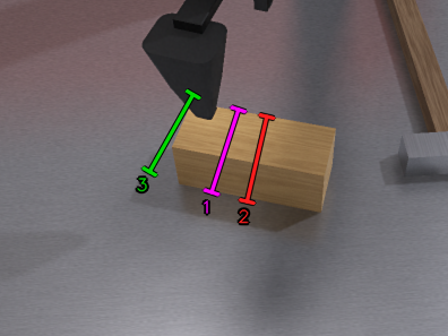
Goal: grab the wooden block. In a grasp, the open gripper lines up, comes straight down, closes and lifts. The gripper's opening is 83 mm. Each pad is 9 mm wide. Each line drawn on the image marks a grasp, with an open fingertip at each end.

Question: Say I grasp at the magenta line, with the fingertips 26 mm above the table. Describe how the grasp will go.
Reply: It's held firmly, and lifts cleanly.
